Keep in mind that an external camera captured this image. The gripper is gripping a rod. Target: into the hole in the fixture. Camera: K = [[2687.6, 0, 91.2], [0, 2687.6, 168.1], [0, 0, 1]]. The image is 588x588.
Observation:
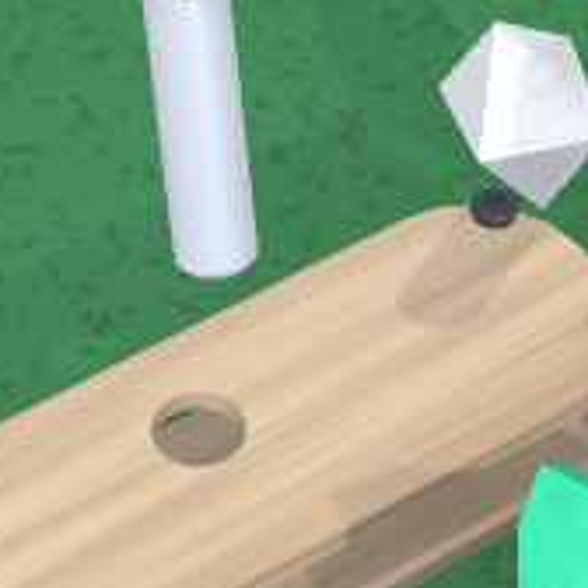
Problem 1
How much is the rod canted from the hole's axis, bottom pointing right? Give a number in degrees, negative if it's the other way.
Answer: +5.1

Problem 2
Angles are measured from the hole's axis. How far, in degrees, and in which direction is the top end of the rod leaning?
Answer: 5.1° to the left

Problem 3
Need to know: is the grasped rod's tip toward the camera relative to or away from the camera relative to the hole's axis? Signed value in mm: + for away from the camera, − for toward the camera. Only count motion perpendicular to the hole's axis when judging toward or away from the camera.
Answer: -5.4

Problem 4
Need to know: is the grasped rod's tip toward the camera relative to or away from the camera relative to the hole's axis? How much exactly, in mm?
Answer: Toward, 5.4 mm

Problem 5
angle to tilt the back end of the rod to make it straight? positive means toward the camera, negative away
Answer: +20.6°

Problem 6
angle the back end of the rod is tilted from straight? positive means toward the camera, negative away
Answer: -20.6°

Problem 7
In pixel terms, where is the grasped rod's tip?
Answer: (217,263)

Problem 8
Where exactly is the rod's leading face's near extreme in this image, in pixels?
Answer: (216,278)

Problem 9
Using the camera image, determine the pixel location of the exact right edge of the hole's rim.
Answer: (246,428)

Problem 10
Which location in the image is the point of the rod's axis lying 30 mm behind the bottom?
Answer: (188,17)

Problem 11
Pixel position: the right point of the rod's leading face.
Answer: (248,260)

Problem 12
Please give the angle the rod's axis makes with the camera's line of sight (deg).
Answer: 62.3°

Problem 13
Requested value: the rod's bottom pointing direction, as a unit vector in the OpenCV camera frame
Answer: [0.12, 0.90, 0.43]

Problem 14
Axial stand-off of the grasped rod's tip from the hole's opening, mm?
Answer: 36.5 mm

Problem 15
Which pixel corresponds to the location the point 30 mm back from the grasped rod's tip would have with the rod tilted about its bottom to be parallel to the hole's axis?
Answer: (214,71)

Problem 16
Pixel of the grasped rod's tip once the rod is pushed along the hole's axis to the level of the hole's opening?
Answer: (220,463)
